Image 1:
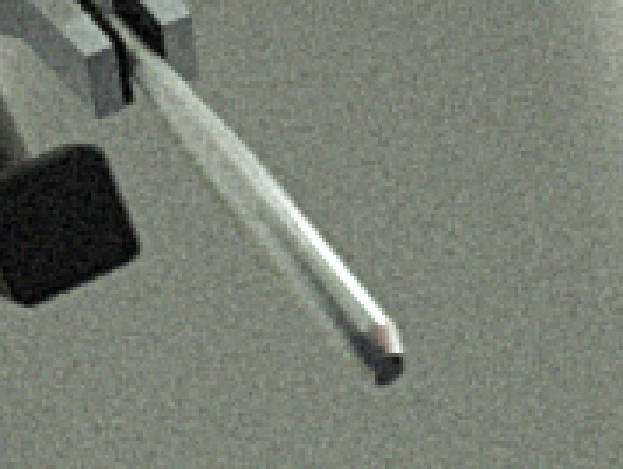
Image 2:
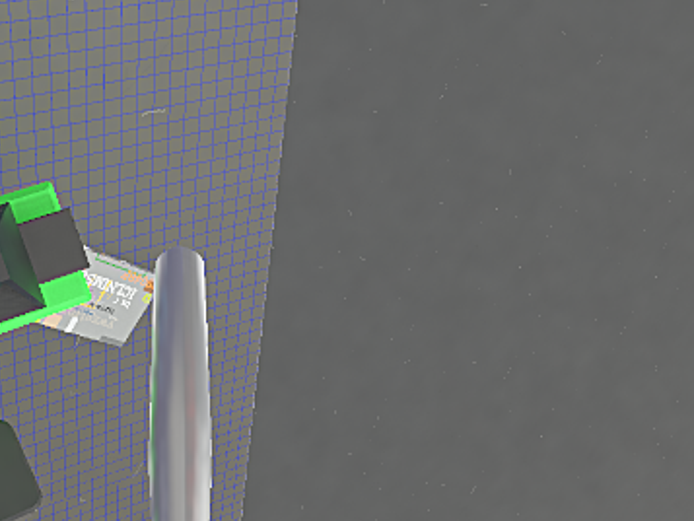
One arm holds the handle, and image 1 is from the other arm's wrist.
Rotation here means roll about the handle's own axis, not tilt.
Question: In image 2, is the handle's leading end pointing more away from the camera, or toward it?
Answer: away
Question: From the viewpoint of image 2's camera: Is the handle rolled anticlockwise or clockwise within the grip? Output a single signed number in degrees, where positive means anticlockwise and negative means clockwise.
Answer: -6
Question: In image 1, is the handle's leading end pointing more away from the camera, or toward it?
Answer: toward
